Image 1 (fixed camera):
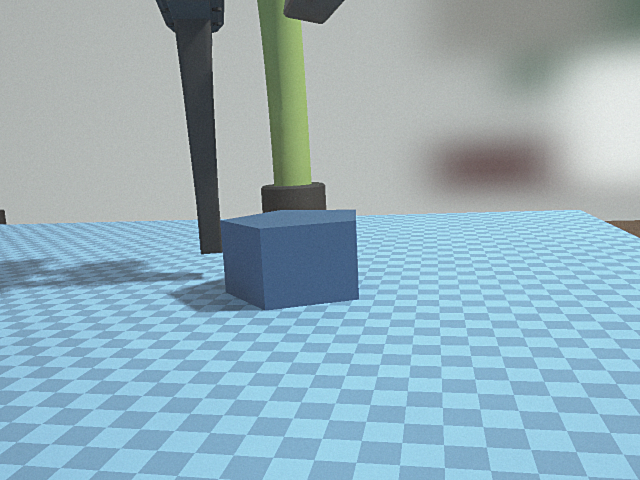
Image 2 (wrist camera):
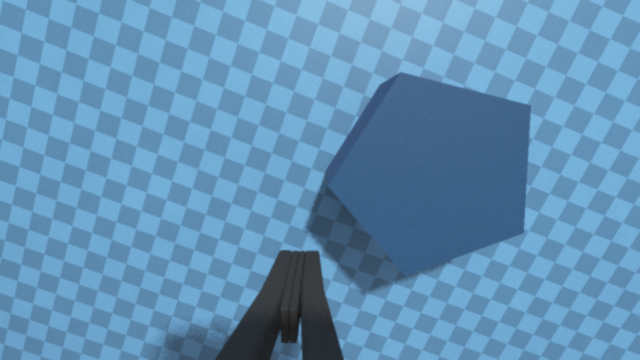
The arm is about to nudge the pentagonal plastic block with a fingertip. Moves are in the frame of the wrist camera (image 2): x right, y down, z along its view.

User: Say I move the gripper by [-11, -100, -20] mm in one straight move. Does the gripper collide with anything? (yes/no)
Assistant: no

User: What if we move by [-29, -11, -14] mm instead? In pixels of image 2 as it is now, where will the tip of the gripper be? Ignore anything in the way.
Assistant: [223, 245]

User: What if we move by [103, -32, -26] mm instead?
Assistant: [585, 193]
